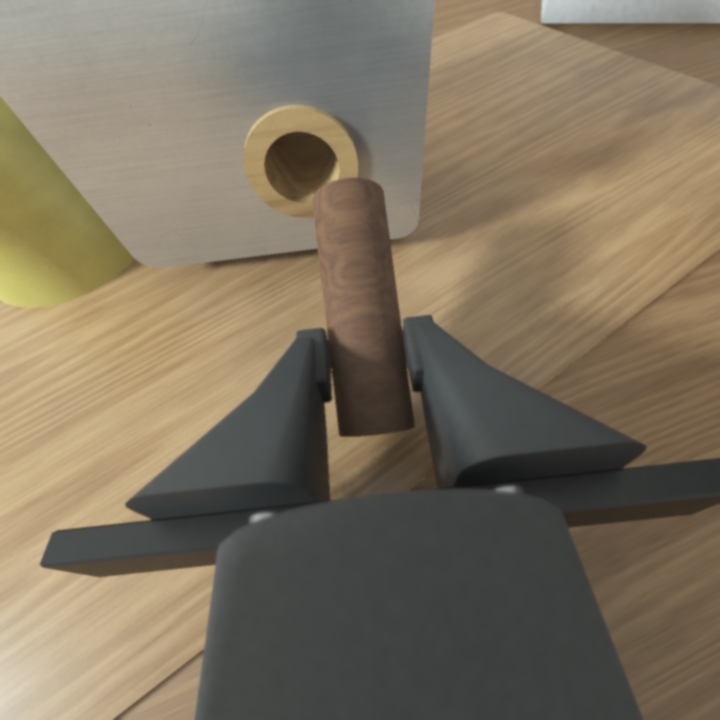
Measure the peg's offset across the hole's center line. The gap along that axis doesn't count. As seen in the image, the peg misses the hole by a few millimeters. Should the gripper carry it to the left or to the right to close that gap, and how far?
To the left, 12.8 mm
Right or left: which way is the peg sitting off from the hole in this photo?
right
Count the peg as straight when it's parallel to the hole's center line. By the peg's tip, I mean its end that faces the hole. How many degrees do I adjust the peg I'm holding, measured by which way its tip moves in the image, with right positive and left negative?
3°
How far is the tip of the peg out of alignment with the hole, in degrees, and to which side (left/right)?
3 degrees, left
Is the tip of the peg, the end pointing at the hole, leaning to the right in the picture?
No
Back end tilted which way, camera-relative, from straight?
Away from the camera.
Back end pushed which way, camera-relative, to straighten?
Toward the camera.
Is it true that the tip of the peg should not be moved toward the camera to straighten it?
Yes
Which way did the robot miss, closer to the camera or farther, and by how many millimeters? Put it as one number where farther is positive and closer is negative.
-1.5 mm
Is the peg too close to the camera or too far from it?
Too close
